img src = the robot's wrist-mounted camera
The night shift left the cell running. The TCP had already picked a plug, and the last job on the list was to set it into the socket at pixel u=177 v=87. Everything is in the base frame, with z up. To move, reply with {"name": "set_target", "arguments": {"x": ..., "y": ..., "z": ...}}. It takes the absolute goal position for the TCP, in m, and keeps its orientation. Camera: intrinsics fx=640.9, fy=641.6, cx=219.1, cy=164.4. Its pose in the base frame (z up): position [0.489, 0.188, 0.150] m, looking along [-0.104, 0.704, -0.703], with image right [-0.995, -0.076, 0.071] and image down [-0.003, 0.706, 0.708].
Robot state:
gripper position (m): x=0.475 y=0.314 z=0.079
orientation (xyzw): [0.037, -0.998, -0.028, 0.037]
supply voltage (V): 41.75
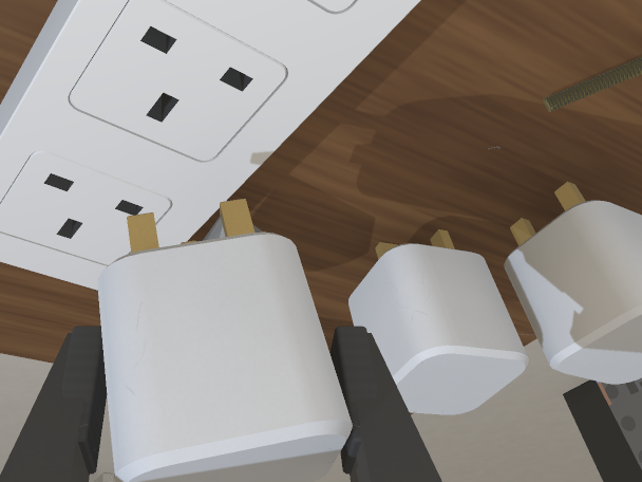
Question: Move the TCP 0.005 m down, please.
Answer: {"name": "set_target", "arguments": {"x": 0.475, "y": 0.314, "z": 0.074}}
